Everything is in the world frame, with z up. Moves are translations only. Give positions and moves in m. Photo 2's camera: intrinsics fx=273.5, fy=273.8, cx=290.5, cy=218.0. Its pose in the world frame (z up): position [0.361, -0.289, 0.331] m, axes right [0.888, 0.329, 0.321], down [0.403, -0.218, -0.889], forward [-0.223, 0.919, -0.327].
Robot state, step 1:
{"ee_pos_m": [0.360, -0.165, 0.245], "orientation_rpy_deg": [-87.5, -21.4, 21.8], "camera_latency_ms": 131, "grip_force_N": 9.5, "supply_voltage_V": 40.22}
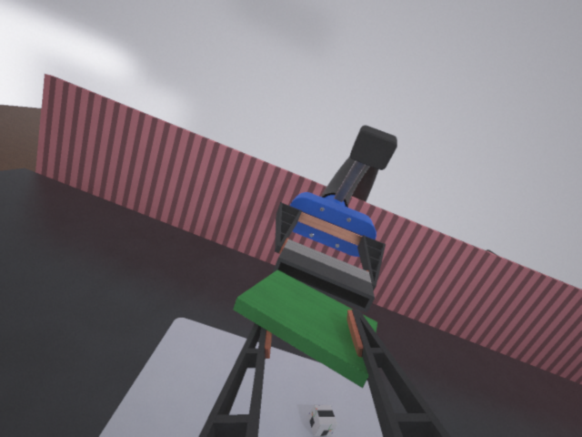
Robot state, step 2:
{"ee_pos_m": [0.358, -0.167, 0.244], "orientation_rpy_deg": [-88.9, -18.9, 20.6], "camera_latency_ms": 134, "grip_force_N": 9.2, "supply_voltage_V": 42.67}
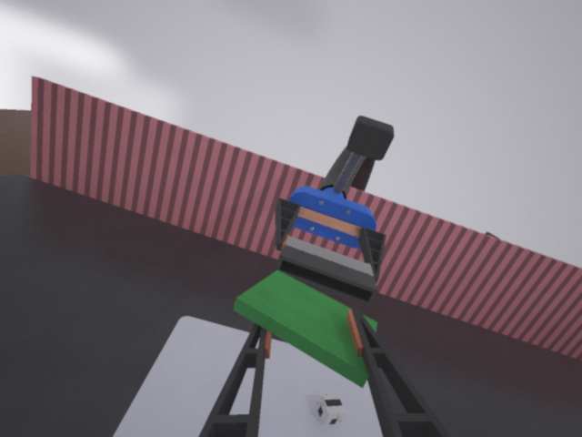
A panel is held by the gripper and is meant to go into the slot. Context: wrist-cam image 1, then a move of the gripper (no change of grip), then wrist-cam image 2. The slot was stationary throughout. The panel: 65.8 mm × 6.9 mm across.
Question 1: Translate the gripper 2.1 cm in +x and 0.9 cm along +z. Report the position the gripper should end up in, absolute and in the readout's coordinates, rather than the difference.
[0.379, -0.167, 0.253]

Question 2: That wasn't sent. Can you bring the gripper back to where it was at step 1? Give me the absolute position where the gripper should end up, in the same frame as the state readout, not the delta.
[0.360, -0.165, 0.245]
